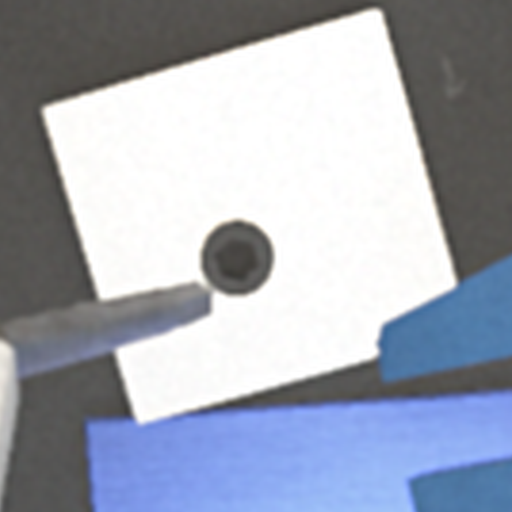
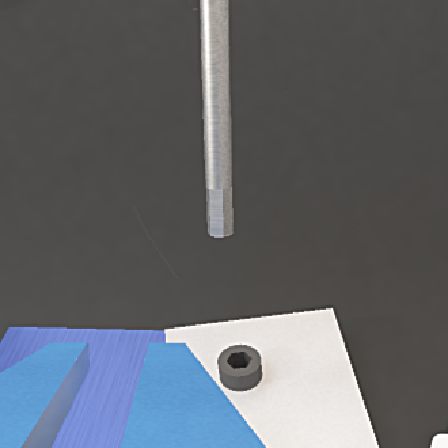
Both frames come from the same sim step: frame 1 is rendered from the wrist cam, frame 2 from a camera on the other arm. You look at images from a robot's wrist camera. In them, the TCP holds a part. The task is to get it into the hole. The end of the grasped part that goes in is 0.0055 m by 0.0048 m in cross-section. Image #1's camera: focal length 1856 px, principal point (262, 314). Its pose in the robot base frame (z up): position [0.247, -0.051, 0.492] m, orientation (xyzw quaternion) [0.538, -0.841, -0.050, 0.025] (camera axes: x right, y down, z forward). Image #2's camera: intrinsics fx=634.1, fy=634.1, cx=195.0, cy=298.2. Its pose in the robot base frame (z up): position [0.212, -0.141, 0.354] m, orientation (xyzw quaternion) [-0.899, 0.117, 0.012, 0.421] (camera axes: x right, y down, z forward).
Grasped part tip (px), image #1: (196, 301)
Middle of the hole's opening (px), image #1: (237, 259)
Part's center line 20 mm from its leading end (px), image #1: (121, 321)
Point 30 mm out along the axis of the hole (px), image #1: (230, 280)
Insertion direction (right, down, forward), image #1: [0.01, -0.11, 0.99]
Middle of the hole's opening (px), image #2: (239, 360)
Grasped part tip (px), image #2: (220, 234)
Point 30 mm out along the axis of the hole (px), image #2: (228, 260)
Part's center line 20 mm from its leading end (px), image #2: (217, 136)
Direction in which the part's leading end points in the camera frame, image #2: [0.04, 0.94, 0.34]
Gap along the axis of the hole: 34 mm
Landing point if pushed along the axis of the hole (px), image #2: (233, 347)
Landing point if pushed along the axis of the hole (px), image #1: (208, 275)

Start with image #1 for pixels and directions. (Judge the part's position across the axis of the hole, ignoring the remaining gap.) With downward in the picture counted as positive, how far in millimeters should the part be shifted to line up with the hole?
-2 mm

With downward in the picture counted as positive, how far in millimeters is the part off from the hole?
+2 mm

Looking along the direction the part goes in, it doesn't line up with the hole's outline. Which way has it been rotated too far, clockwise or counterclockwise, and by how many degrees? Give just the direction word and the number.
clockwise 19

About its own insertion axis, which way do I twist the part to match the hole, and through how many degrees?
Counterclockwise, through 19 degrees.

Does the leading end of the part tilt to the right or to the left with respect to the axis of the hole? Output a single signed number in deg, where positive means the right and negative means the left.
21

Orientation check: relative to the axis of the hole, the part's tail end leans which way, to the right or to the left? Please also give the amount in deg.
21° left

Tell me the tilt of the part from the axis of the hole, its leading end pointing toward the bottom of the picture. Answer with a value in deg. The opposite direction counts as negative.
0

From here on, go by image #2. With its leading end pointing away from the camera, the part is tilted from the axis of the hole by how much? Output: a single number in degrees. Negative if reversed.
-20

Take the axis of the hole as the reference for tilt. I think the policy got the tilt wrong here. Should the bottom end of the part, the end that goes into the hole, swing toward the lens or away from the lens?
away
